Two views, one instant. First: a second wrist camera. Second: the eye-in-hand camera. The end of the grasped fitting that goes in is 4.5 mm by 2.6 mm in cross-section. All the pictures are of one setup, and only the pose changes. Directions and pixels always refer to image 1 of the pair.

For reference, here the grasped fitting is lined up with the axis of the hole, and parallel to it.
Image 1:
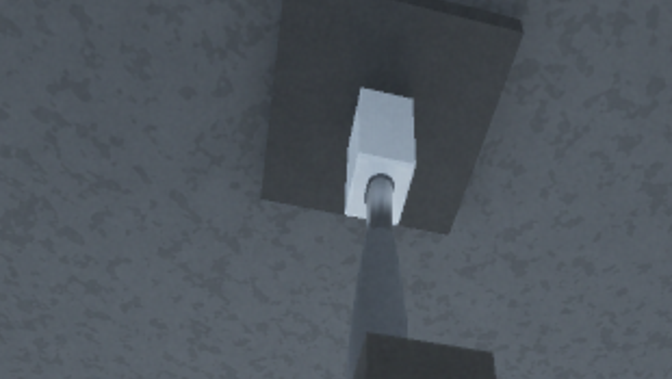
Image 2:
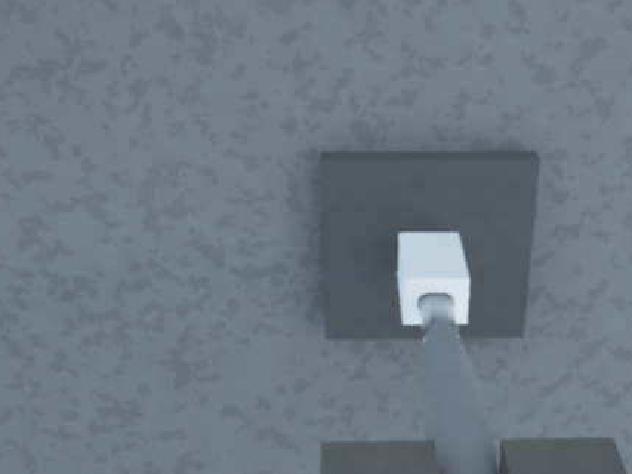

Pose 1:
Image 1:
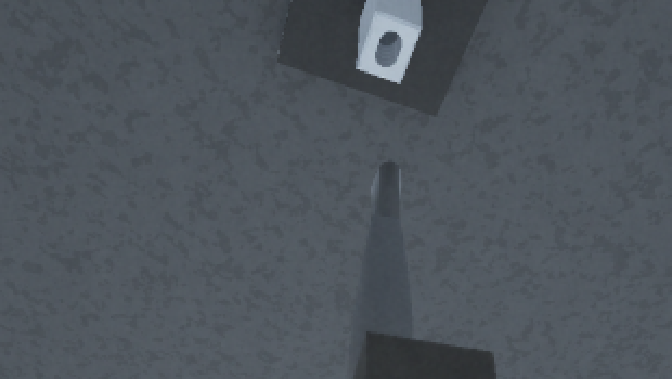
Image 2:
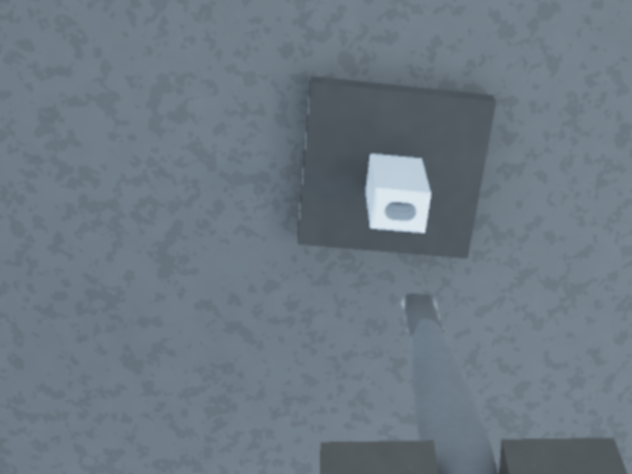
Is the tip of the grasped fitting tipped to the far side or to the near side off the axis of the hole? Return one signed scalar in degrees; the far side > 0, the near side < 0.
-1.7

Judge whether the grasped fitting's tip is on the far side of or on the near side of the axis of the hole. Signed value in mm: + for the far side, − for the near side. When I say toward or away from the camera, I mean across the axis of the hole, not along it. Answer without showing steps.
0.1

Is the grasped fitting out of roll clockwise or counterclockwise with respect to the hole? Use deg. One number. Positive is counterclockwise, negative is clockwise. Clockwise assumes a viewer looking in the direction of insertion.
-1.2
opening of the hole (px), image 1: (388, 49)
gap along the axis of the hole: 29.6 mm

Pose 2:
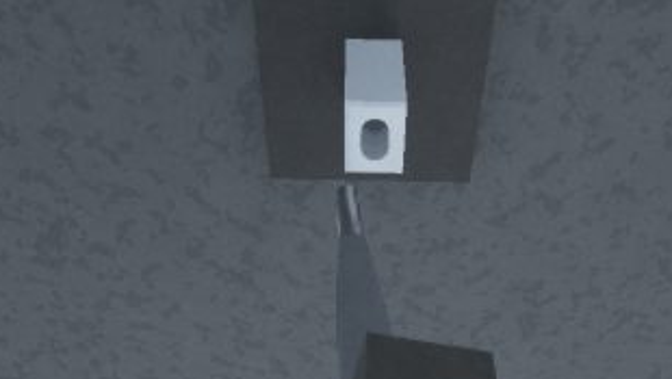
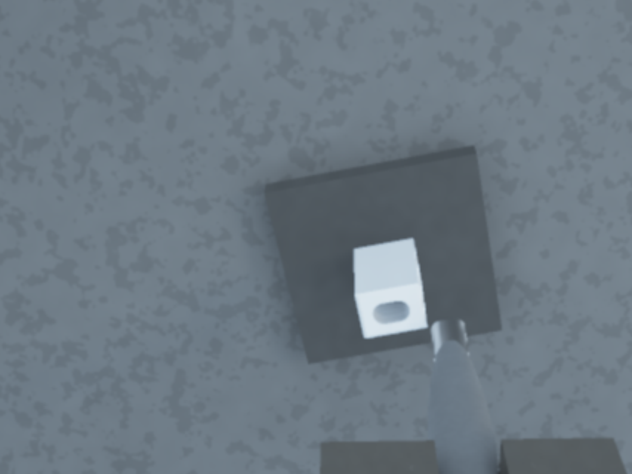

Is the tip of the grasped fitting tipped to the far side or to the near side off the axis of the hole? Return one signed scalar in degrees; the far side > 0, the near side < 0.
1.1

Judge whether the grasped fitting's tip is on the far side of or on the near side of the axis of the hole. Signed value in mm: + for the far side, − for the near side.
7.0

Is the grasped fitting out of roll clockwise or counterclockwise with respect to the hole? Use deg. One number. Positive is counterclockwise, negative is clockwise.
-0.8
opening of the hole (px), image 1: (374, 140)
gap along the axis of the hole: 1.3 mm

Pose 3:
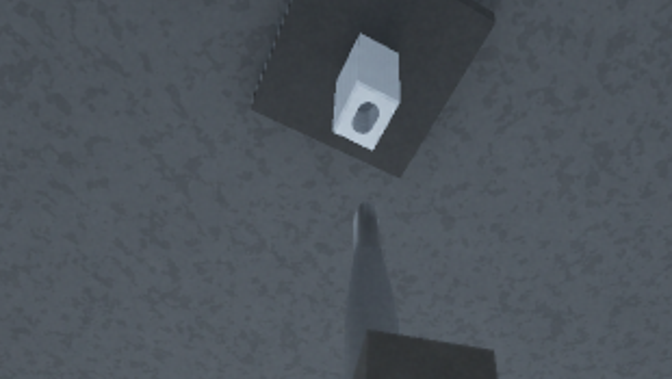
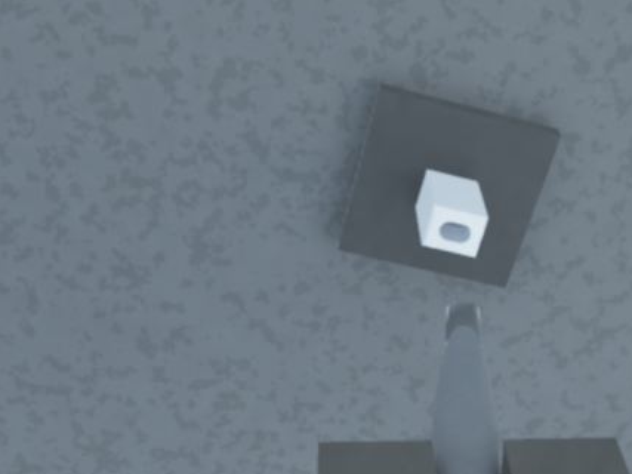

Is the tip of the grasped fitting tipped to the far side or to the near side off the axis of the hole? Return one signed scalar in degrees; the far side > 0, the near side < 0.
5.1

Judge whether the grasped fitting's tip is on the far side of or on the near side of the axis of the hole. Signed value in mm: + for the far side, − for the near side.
-1.3

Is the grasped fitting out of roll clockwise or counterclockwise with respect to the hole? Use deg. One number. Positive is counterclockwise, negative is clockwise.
11.3
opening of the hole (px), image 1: (365, 118)
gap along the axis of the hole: 25.1 mm

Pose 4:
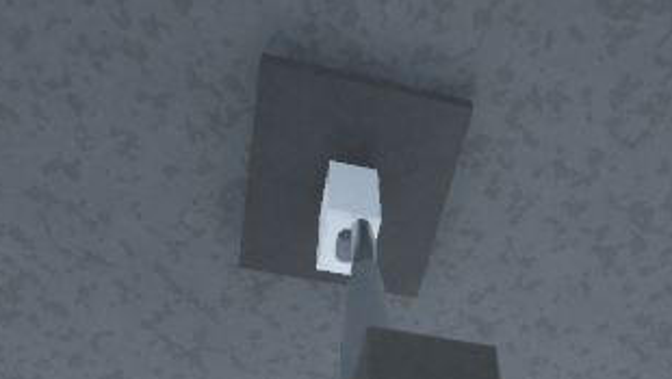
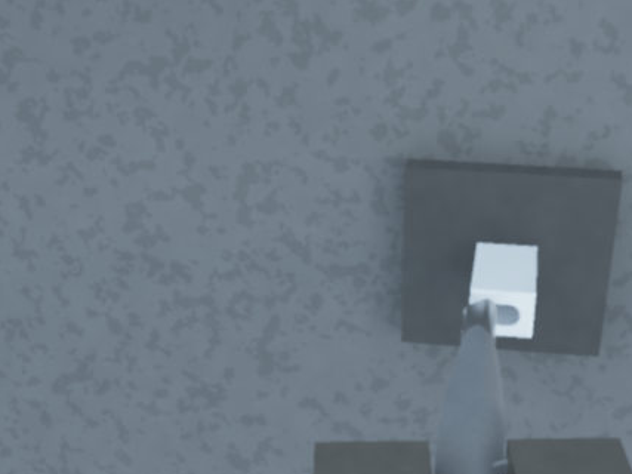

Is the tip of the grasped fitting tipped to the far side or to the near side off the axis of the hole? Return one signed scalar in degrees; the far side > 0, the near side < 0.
-1.5

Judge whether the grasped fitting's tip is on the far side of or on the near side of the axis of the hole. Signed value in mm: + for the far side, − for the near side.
-2.4

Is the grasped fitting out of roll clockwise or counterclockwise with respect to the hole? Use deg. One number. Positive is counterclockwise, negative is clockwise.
27.8
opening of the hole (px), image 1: (348, 246)
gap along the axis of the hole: 1.4 mm
